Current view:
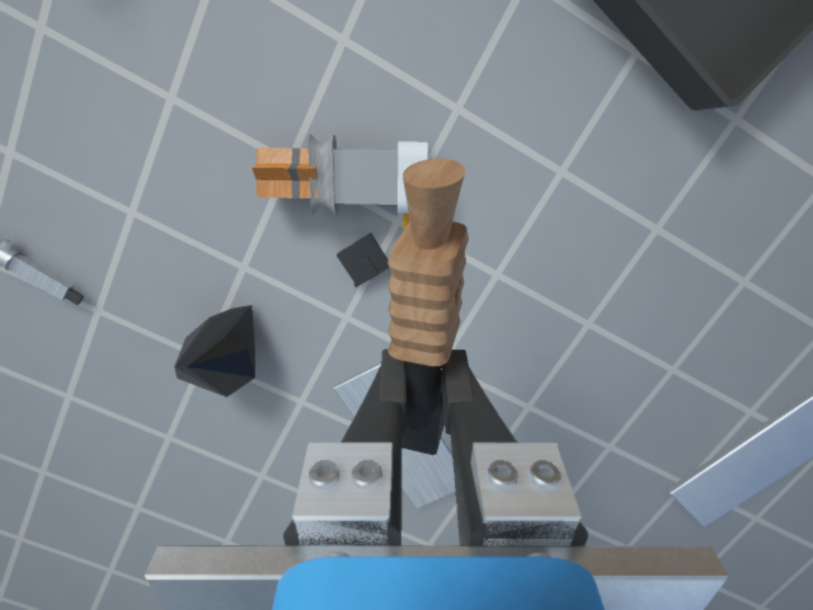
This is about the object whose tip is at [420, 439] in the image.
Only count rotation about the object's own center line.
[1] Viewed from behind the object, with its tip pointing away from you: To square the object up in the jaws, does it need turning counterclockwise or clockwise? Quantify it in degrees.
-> Counterclockwise, 15 degrees
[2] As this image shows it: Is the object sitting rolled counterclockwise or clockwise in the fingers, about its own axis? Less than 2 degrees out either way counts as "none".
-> Clockwise
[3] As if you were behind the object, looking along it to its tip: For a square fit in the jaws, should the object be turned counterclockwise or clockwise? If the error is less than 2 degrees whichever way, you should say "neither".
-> Counterclockwise
